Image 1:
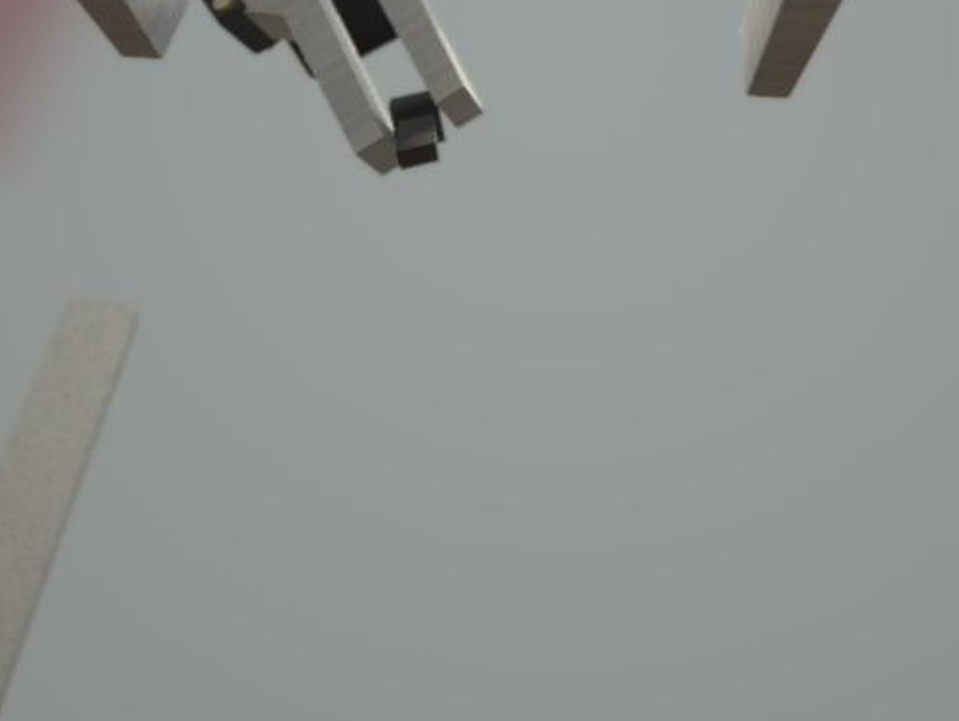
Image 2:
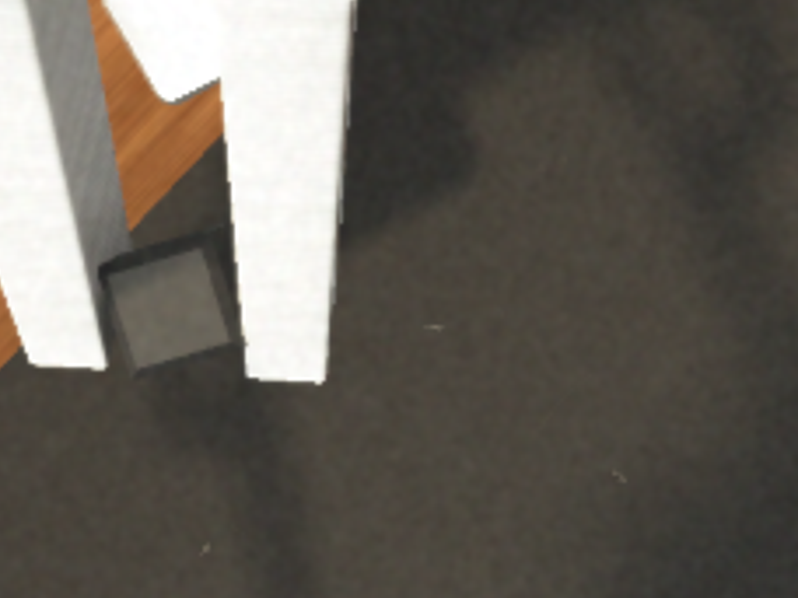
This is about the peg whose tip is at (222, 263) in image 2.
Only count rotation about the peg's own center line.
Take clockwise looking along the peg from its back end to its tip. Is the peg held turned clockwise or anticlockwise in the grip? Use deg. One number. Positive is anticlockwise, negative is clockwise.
19.7
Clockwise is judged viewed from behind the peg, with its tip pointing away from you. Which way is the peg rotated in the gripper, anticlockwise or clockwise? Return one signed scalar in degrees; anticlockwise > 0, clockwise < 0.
19.7
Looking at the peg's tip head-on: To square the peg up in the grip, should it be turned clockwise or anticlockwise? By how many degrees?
anticlockwise, 19.7°
